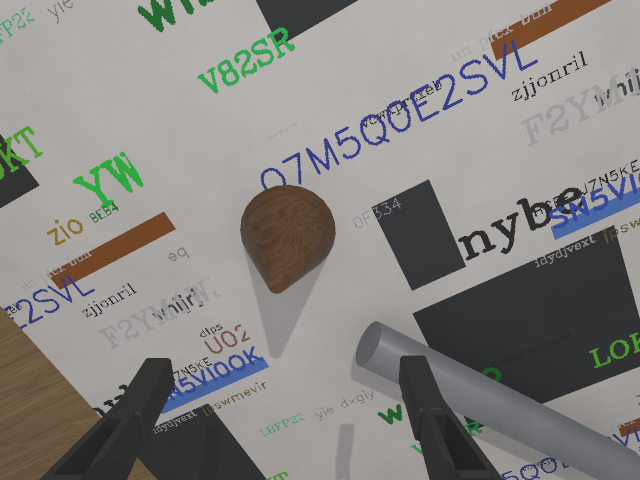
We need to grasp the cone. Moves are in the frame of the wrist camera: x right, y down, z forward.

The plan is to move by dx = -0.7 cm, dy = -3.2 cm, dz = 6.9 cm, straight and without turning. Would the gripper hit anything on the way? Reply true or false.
false

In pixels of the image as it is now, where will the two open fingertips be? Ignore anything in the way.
(211, 255) and (355, 253)

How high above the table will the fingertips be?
2.1 cm

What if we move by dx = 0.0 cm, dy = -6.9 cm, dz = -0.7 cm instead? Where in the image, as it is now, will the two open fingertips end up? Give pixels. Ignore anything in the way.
(164, 136) and (403, 134)

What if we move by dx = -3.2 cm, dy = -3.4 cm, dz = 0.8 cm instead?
(82, 258) and (294, 256)
